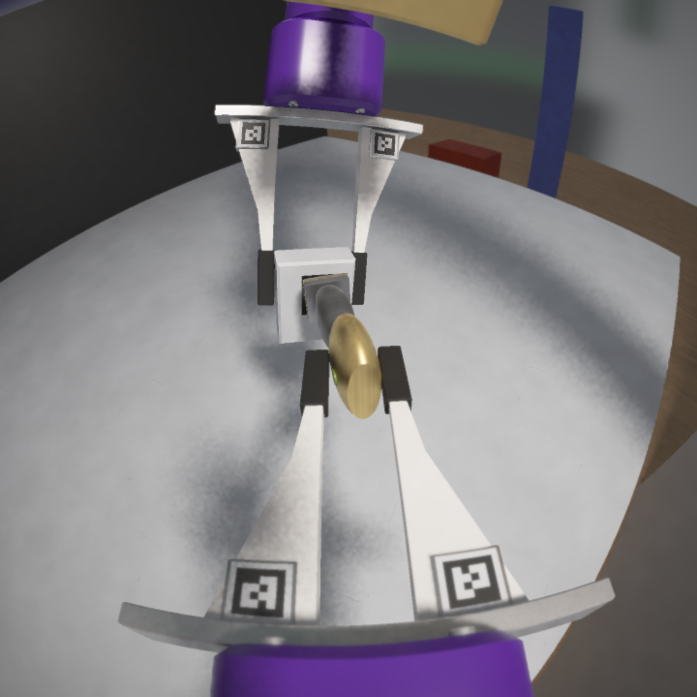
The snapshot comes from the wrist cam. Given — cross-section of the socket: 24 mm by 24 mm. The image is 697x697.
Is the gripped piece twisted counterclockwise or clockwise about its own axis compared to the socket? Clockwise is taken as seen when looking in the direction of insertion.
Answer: Counterclockwise
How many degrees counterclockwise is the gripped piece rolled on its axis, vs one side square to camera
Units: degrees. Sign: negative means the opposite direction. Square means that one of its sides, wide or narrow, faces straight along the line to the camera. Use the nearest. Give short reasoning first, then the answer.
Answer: Across its tip, its midline runs from (307, 293) to (341, 288)
Square to the camera, that would run from (308, 297) to (340, 284)
So it's rolled about 14° clockwise
Final answer: -14
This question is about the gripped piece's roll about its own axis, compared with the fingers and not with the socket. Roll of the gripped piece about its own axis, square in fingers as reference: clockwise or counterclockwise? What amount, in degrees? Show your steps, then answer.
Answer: Across its tip, its midline runs from (307, 293) to (341, 288)
Square in the fingers, that would run from (307, 293) to (341, 288)
So it's rolled about 0°
Final answer: 0°
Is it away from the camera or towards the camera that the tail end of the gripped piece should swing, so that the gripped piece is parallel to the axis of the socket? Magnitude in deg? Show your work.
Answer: If it were straight, the gripped piece would be seen about 32° from end-on
It's seen about 32° from end-on
Its tail end leans 32 - 32 = 0°
Final answer: 0°
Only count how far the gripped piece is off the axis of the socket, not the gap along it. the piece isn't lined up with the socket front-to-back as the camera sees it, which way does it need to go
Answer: back, away from the camera
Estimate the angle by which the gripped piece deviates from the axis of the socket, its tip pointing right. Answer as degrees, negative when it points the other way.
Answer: 0
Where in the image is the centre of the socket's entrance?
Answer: (323, 294)
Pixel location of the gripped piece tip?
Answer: (324, 290)
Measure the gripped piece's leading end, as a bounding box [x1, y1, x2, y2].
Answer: [306, 273, 342, 307]
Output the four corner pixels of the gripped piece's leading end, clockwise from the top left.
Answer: (306, 278), (340, 273), (342, 302), (309, 307)
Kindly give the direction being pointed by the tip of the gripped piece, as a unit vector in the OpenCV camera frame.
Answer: [-0.25, -0.60, 0.76]
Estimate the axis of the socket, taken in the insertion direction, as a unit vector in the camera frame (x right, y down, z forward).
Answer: [-0.25, -0.60, 0.76]
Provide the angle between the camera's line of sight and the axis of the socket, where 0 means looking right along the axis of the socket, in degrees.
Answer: 32
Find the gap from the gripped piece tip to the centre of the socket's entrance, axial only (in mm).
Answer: 8.8
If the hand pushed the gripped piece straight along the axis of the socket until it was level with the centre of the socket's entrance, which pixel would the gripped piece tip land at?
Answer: (321, 282)
